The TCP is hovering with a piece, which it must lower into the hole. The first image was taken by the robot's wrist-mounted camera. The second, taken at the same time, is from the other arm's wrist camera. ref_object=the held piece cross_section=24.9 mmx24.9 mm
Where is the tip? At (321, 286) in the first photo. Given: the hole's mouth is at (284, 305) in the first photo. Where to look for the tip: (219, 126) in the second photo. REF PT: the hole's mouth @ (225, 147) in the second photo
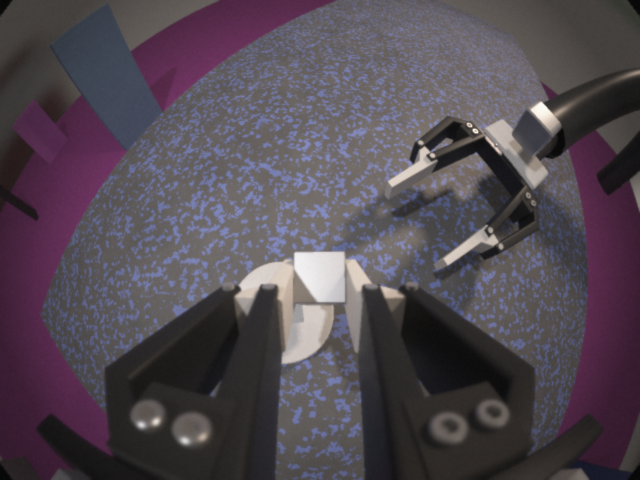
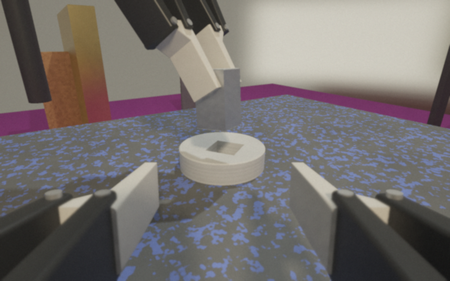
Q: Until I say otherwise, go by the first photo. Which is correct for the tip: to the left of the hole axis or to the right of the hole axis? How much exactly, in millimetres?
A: 27.7 mm right
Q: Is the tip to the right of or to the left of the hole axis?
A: right
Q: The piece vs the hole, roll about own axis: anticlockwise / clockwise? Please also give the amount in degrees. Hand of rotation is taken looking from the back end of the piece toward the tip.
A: 7 degrees clockwise
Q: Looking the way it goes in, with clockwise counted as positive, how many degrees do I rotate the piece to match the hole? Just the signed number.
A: -7
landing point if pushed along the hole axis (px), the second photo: (219, 160)
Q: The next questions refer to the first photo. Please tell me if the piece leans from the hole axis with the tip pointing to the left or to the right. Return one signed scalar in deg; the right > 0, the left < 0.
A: +2
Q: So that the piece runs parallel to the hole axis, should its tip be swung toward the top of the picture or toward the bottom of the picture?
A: down
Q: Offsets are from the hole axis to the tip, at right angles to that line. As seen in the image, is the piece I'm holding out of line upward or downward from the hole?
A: upward
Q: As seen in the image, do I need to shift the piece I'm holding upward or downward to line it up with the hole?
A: downward
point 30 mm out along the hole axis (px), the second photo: (225, 115)
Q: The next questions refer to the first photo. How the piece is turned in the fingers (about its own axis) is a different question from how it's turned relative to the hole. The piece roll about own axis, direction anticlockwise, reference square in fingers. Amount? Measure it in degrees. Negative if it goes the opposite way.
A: 0
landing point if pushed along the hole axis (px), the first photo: (320, 292)
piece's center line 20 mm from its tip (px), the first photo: (320, 282)
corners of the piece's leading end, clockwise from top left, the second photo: (198, 128), (214, 122), (240, 124), (225, 131)
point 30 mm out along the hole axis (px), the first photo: (277, 301)
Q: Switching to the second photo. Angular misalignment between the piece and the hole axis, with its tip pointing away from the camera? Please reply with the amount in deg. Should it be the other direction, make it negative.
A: -4
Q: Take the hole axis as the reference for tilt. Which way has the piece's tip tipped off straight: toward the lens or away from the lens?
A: Toward the lens, by 4°.
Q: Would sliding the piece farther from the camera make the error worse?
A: No
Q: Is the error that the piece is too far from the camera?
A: No
